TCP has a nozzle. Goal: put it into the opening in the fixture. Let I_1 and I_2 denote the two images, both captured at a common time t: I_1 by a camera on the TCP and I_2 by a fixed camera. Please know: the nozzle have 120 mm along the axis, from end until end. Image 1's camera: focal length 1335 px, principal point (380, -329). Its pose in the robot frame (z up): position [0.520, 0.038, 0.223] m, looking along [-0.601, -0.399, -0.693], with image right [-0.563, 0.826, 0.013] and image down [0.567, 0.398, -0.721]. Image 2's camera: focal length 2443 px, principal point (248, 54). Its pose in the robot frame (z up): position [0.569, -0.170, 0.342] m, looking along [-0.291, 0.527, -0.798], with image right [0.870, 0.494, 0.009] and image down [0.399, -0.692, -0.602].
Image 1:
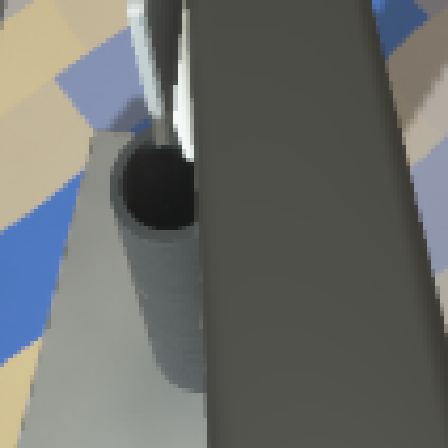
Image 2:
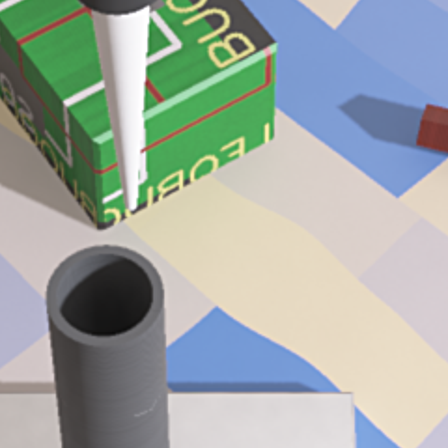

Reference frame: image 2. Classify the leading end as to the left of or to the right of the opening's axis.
right
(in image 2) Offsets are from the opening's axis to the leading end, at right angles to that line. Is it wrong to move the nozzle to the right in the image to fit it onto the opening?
Yes
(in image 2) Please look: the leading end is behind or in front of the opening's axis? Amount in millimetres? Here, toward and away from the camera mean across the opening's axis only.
4 mm behind
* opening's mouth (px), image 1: (172, 179)
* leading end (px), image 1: (191, 153)
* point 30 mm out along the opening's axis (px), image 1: (147, 55)
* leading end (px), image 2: (130, 205)
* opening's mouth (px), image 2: (104, 294)
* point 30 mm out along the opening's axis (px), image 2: (95, 170)
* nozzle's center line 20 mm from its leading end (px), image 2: (125, 117)
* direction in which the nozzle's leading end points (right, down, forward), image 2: [-0.01, 0.60, 0.80]
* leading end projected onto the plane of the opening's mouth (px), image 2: (133, 267)
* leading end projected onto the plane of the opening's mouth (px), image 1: (201, 211)
